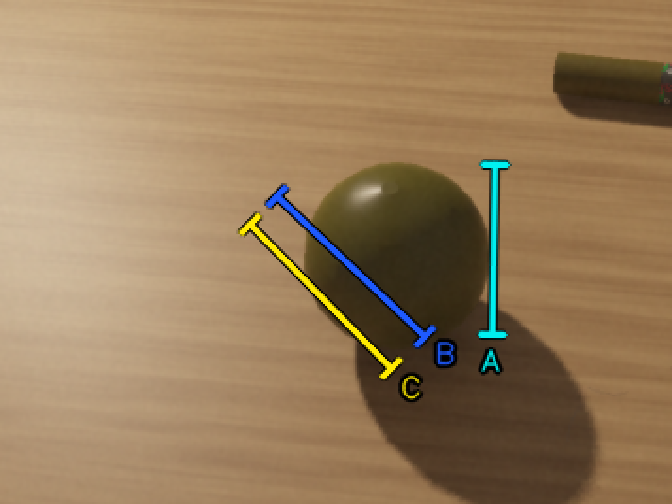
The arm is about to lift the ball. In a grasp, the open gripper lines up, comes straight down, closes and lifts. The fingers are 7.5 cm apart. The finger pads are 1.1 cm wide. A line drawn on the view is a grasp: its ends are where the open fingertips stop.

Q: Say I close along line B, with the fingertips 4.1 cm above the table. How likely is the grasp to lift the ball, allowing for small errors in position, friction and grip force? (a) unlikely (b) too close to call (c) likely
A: a
